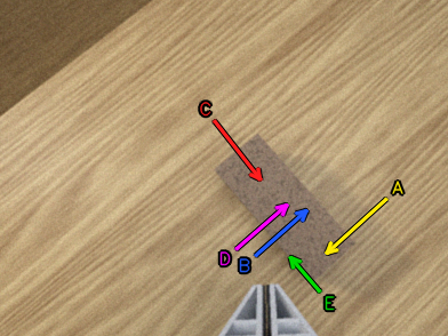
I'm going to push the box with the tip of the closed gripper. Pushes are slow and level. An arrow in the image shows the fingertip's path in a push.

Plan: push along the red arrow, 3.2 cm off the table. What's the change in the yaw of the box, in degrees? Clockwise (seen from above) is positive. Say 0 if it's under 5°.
0
